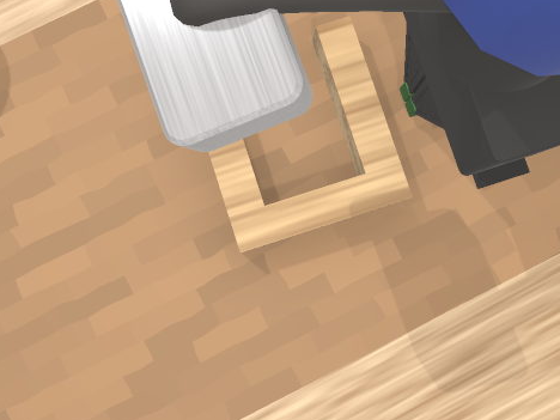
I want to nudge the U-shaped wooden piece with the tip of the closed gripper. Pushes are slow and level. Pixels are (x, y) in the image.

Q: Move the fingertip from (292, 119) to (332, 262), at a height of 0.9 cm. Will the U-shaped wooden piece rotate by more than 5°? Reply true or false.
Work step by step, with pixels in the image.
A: In the image, it goes mostly down.
The center of mass is at (299, 151).
The push's line passes through the center of mass.
Pushing down, through the center of mass, slides it with almost no turn.
Answer: false
